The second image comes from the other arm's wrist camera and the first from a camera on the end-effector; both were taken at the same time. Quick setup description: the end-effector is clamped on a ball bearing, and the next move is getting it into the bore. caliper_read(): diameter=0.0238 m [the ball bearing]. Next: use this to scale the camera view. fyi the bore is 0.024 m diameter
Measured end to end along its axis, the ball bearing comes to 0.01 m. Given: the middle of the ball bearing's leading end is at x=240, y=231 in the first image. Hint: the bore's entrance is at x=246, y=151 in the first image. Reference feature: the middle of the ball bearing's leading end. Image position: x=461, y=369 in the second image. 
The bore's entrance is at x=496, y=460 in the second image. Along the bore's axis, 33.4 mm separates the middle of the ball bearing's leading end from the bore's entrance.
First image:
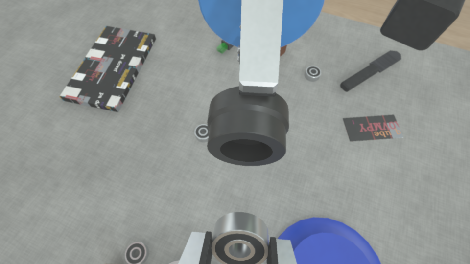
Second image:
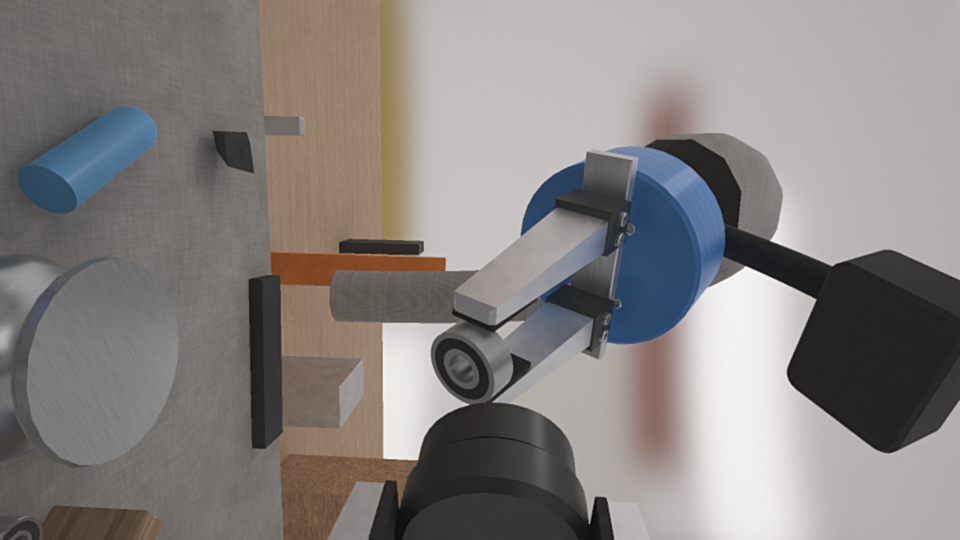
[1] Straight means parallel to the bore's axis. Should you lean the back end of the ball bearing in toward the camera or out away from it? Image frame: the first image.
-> away

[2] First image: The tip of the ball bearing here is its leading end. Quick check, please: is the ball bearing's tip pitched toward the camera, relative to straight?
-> No

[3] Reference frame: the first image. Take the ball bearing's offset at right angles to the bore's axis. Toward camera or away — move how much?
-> 12 mm toward the camera.

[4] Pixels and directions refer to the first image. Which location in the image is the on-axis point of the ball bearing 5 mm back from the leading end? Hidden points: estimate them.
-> x=240, y=241

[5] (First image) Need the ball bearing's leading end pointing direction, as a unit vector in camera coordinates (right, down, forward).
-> [0.08, -0.49, 0.87]

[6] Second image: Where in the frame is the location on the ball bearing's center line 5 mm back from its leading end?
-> x=471, y=361

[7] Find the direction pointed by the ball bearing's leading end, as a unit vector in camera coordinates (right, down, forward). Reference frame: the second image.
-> [-0.60, 0.37, -0.71]

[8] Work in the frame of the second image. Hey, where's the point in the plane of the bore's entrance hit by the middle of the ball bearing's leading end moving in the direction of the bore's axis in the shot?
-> x=446, y=456

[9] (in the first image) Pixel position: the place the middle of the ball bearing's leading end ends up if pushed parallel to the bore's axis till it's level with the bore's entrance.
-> x=245, y=161

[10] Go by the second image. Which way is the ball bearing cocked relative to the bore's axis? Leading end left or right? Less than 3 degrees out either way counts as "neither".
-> Left

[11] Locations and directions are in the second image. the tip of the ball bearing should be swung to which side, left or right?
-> right

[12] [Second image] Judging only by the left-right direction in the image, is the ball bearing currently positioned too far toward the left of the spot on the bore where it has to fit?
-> Yes

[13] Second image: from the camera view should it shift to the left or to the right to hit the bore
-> to the right
